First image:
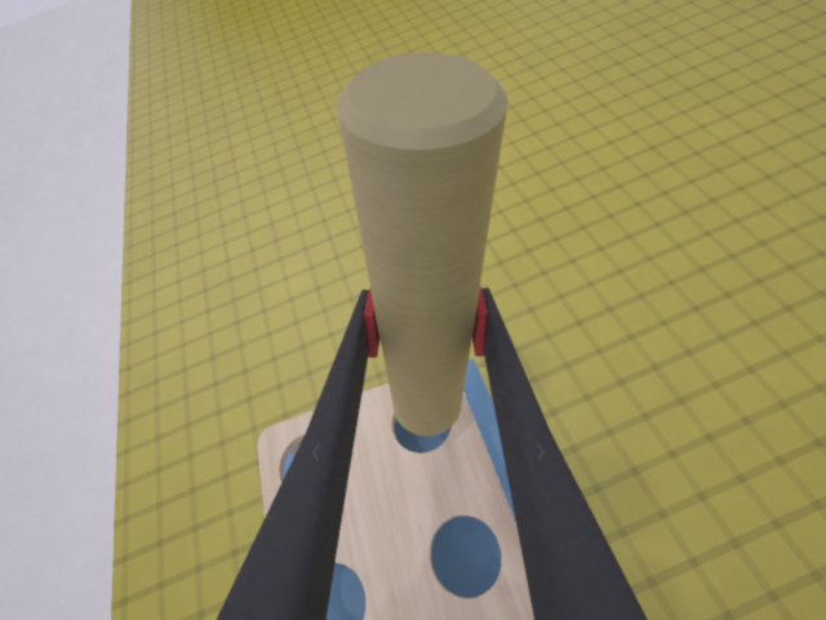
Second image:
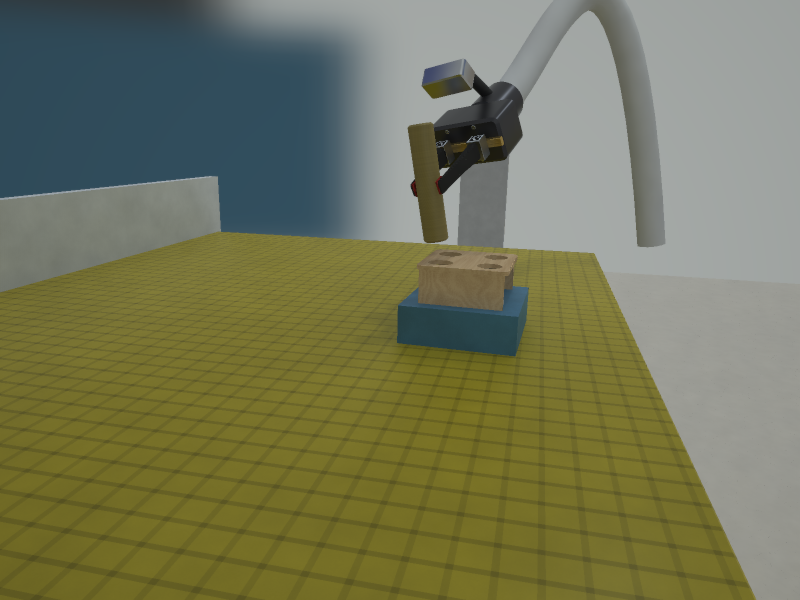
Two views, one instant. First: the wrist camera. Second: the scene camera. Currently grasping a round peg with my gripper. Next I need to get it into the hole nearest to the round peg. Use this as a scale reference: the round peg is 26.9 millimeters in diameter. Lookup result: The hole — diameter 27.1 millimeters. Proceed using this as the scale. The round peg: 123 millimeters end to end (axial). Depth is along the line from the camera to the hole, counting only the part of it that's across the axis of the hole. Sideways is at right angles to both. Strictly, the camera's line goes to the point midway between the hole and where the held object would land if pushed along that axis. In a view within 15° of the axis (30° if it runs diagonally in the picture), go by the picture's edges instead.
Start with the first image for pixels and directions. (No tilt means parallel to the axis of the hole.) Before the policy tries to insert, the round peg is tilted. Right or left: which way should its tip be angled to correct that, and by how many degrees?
Right, 10 degrees
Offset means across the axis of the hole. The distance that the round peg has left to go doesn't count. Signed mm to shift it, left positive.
6 mm
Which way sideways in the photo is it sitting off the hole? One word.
right
